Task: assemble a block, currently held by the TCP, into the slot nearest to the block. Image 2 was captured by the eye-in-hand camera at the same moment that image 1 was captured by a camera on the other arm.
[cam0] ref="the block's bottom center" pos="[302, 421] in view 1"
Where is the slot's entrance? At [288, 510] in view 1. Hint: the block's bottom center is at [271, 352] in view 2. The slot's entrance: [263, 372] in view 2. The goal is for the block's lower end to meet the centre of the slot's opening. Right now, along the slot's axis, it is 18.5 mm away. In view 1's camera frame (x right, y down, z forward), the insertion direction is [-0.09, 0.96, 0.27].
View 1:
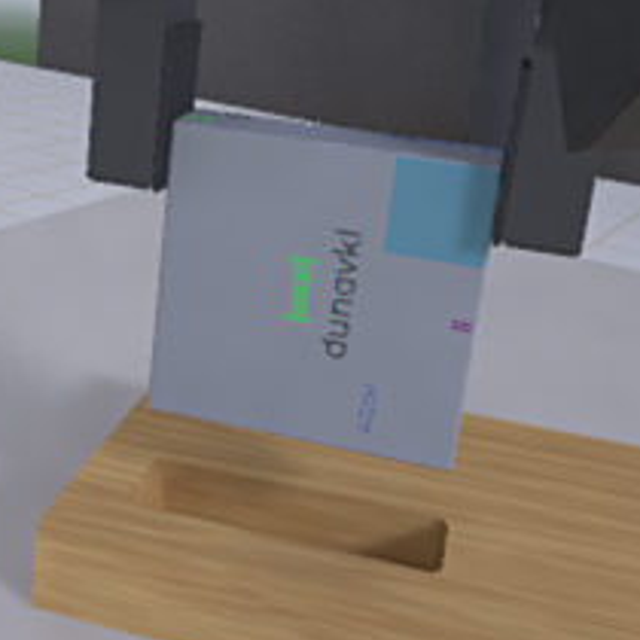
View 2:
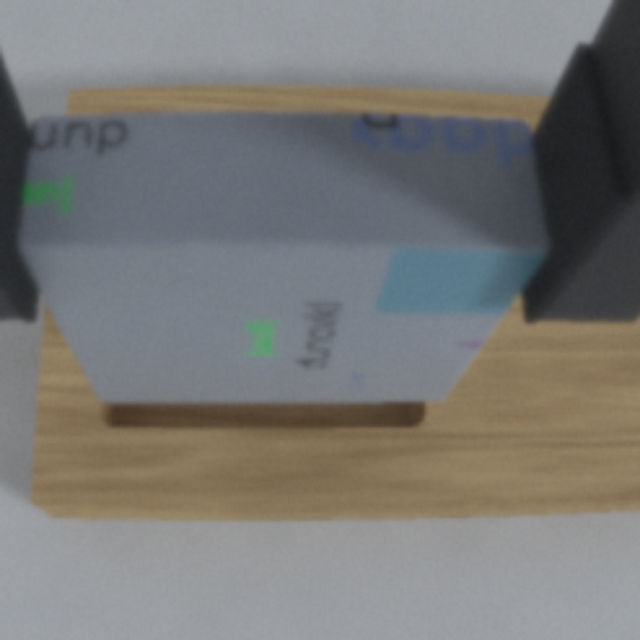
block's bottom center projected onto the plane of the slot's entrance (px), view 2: [268, 391]
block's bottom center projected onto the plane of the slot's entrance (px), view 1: [289, 520]
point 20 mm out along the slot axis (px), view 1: [301, 404]
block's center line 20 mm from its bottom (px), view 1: [316, 307]
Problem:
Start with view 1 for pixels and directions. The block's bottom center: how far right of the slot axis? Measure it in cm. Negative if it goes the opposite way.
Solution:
+0.04
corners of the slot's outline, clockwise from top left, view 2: [105, 319], [419, 320], [426, 427], [99, 427]
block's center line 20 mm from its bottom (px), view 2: [276, 296]
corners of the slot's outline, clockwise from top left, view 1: [156, 455], [449, 519], [441, 575], [123, 501]
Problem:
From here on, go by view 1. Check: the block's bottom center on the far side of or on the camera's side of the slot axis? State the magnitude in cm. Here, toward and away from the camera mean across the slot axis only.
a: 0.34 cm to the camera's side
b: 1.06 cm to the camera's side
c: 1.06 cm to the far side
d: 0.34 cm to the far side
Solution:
a
